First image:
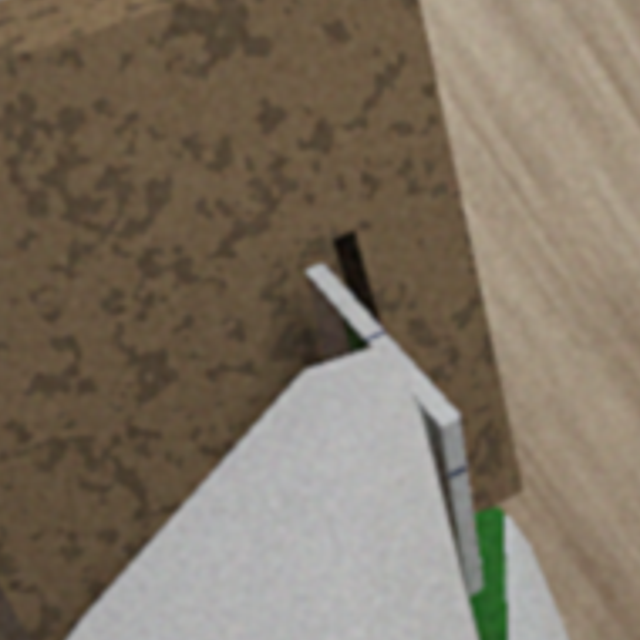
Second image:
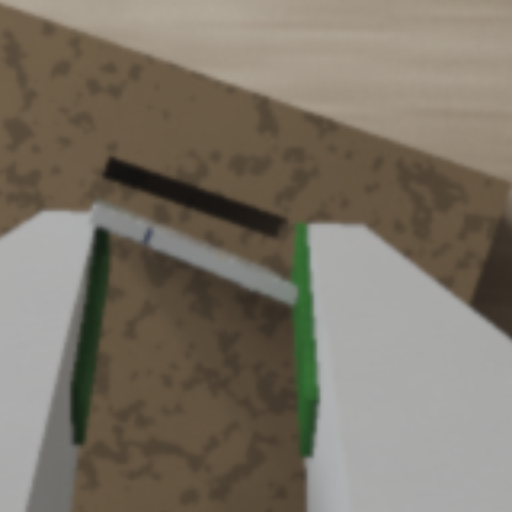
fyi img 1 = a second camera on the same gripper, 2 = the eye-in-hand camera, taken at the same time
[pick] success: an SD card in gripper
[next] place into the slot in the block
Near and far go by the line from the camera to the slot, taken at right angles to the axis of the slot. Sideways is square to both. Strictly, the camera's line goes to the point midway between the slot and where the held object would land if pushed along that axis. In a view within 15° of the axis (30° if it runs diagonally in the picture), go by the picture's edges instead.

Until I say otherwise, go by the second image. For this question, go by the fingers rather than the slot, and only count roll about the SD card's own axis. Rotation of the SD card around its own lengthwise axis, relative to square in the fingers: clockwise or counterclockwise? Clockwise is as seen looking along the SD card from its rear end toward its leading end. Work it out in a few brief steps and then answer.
Across its leading end, its midline runs from (177, 249) to (183, 234)
Square in the fingers, that would run from (180, 249) to (180, 233)
So it's rolled about 20° clockwise
Answer: Clockwise

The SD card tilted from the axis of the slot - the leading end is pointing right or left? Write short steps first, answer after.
Leading end at (180, 241)
30 mm back along its center line: (193, 254)
If it were straight, that would be at (175, 248)
The difference has a component of 18.0 px right
At about 9.28 px/mm, that's 18.0 / 9.28 = 1.9 mm
Its rear end leans asin(1.9 / 30) = 4° that way, so its leading end points left
Answer: Left

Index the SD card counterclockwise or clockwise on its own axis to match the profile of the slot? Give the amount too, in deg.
3° counterclockwise

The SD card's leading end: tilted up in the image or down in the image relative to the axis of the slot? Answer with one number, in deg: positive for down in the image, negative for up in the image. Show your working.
Leading end at (180, 241)
30 mm back along its center line: (193, 254)
If it were straight, that would be at (175, 248)
The difference has a component of 6.1 px down in the image
At about 9.27 px/mm, that's 6.1 / 9.27 = 0.7 mm
Its rear end leans asin(0.7 / 30) = 1° that way, so its leading end points up in the image
Answer: -1

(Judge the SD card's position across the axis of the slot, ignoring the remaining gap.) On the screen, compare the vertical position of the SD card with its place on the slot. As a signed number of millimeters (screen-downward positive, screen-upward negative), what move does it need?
-5.6 mm

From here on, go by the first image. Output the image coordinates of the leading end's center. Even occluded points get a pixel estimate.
(331, 349)

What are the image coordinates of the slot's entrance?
(367, 320)

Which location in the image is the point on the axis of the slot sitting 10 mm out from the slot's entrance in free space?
(403, 357)

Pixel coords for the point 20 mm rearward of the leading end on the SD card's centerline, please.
(407, 443)

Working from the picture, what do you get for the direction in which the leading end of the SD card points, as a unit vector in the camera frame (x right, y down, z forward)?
[-0.49, -0.44, 0.75]

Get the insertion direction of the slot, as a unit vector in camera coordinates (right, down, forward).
[-0.48, -0.39, 0.79]

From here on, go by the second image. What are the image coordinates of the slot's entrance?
(195, 198)

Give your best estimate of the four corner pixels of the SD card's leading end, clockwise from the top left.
(97, 198), (269, 269), (262, 284), (91, 213)

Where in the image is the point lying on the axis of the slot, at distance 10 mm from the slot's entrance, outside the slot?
(194, 197)

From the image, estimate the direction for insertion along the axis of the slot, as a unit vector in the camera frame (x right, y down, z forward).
[0.03, -0.03, 1.00]

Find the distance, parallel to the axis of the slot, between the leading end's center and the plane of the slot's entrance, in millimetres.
2.2 mm

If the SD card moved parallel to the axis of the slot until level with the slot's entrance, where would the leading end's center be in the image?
(180, 241)

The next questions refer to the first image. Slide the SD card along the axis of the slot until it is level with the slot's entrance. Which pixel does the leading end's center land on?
(324, 341)
